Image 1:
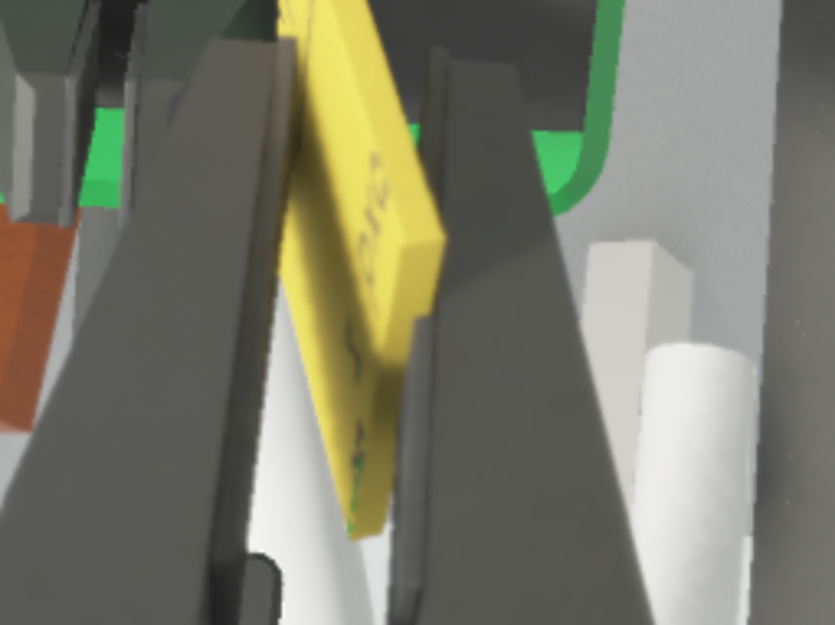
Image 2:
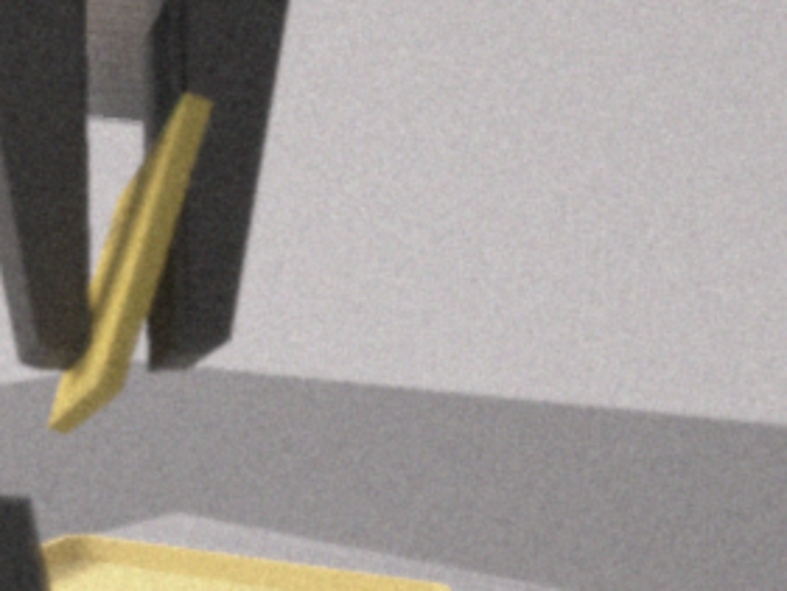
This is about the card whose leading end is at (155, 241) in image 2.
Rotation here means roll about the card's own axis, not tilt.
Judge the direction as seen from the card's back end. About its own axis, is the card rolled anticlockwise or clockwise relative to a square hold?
anticlockwise
